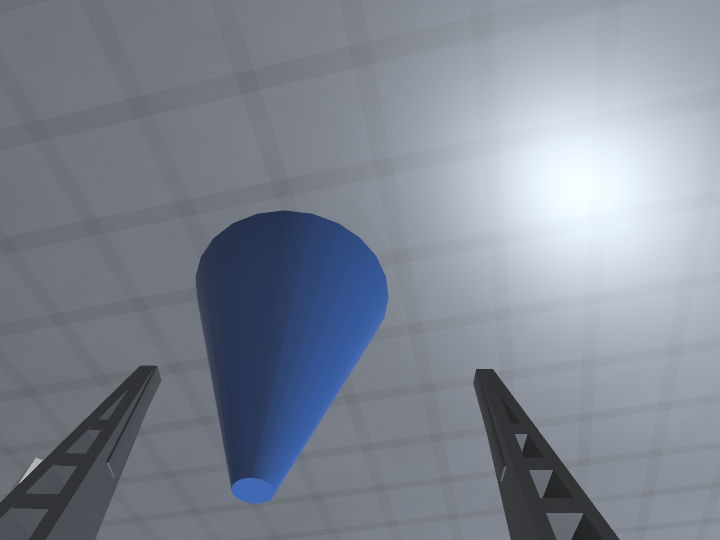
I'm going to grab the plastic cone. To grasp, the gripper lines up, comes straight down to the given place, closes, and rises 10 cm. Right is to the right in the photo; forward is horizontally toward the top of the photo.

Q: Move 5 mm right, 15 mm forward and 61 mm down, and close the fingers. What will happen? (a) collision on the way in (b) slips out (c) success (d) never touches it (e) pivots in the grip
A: d

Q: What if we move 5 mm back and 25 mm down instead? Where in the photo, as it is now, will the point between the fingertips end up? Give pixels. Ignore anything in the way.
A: (324, 328)

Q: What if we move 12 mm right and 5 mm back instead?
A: (364, 387)

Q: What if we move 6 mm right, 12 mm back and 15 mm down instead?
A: (343, 367)

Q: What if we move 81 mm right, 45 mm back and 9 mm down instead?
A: (572, 455)
